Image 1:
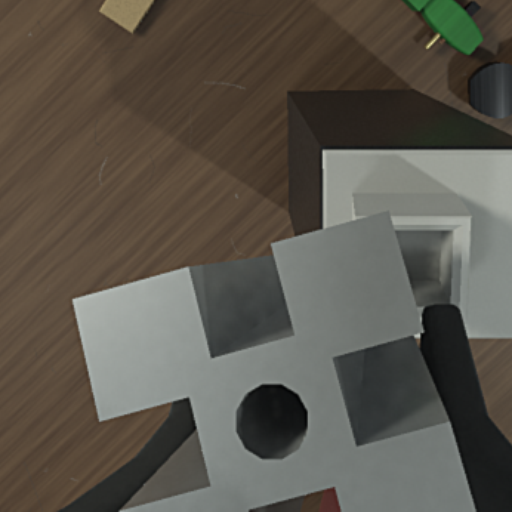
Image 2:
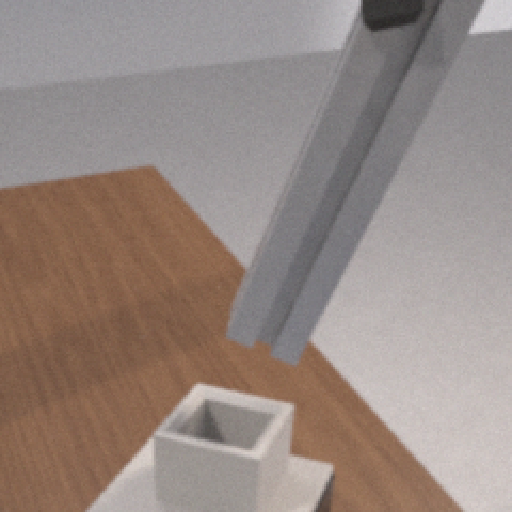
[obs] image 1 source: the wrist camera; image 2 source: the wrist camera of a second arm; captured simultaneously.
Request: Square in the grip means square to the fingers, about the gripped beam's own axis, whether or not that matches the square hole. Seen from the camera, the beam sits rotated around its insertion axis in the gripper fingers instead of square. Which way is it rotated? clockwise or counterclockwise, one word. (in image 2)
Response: counterclockwise
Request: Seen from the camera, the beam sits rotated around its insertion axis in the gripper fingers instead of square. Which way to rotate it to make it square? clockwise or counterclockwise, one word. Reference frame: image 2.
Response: clockwise
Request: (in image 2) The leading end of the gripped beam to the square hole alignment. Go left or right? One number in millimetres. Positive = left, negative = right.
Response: 8.7
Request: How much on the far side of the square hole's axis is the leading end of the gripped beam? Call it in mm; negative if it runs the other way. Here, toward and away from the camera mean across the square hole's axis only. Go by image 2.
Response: 15.0
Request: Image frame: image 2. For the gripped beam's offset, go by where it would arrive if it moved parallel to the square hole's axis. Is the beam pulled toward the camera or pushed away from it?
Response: pushed
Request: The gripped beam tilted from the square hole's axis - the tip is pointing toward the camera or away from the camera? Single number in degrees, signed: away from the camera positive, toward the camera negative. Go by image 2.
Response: 3
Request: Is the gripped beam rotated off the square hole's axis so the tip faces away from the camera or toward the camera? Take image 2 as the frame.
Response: Away
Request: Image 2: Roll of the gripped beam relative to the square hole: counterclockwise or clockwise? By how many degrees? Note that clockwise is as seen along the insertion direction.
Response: 16 degrees counterclockwise
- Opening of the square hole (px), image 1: (412, 271)
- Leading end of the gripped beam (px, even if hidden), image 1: (348, 286)
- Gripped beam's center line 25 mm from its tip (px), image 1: (343, 295)
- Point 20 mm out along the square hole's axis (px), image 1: (422, 304)
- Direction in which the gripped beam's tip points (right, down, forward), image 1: [0.07, 0.12, 0.99]
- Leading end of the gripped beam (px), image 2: (263, 334)
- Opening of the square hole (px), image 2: (226, 417)
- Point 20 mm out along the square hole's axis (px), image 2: (229, 350)
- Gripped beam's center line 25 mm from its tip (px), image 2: (302, 250)
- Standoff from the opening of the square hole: 17.8 mm
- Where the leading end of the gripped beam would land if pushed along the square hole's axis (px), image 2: (259, 392)
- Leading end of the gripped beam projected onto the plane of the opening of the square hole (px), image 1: (346, 258)
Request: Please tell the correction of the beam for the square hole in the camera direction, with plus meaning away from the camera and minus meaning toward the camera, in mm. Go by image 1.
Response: +6.8 mm
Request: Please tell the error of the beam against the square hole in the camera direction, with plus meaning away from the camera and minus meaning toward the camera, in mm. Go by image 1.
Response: -6.8 mm
